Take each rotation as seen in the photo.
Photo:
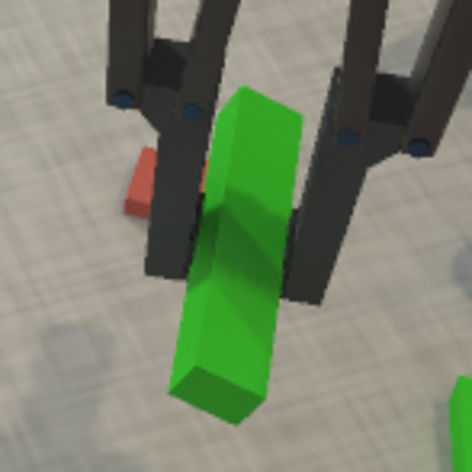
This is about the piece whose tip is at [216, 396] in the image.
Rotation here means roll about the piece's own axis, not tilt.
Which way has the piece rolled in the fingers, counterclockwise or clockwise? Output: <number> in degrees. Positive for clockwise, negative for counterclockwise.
23
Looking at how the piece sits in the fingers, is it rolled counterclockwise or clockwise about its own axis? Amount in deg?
clockwise, 23°
